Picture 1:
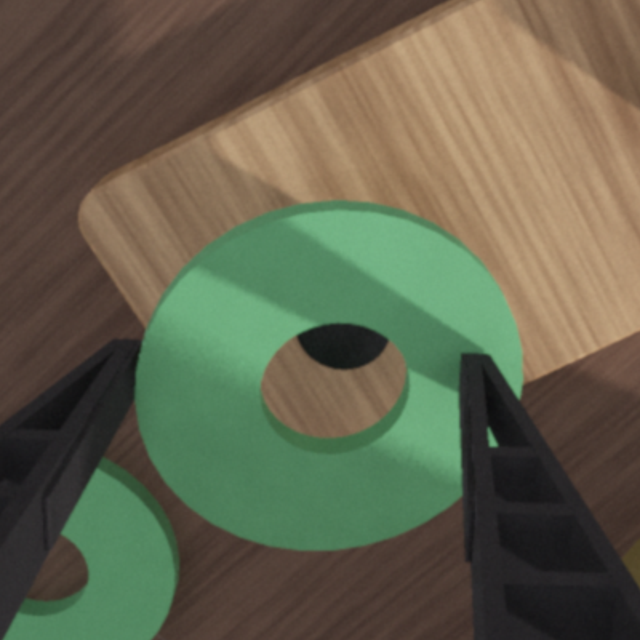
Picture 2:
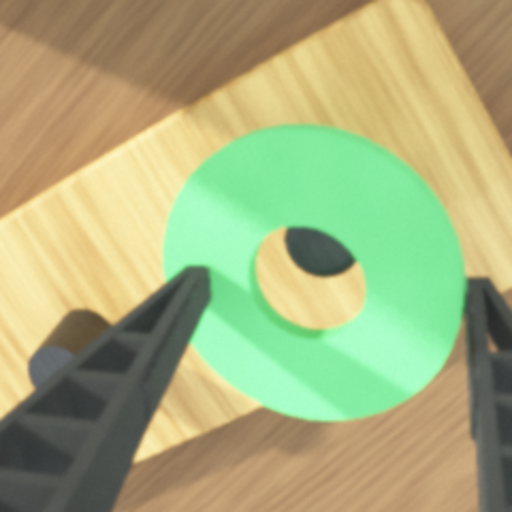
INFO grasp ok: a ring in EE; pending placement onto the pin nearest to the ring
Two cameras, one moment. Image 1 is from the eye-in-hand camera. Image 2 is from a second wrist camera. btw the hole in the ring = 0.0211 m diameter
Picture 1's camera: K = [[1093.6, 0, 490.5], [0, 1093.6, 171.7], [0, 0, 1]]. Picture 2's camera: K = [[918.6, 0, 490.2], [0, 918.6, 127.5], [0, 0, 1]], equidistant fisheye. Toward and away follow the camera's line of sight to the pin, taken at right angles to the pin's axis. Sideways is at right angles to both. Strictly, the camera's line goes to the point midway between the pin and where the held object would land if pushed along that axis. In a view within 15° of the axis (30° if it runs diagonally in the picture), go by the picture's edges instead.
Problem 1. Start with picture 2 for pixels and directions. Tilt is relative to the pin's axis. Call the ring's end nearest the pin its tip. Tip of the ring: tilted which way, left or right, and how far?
9° to the right
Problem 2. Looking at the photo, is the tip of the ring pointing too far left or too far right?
It's pointing too far right.
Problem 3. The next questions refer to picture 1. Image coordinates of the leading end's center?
(333,374)
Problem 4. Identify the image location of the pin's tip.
(343,327)
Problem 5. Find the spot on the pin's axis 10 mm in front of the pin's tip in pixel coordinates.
(337,357)
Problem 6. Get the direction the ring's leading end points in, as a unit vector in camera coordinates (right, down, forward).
[-0.20, -0.33, 0.92]
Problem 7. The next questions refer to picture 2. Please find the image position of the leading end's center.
(312,274)
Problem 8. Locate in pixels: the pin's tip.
(323,241)
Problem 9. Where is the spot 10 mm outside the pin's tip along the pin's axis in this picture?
(316,262)
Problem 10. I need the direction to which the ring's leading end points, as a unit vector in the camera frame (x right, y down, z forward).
[0.11, -0.23, 0.97]
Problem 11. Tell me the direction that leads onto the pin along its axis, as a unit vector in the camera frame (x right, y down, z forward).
[-0.05, -0.25, 0.97]
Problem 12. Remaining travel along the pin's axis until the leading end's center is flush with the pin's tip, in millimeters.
15.5 mm
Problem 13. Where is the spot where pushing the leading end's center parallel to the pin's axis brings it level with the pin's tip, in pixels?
(323,241)
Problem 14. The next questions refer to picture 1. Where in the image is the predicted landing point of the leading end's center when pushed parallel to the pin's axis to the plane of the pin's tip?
(342,327)
